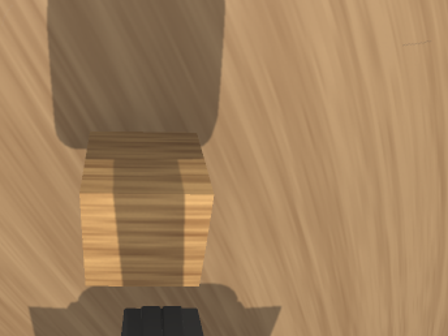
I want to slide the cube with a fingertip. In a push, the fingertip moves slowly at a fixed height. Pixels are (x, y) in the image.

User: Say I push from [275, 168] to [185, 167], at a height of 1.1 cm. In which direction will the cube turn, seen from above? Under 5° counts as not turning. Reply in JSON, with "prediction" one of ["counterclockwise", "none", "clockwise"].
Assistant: {"prediction": "counterclockwise"}
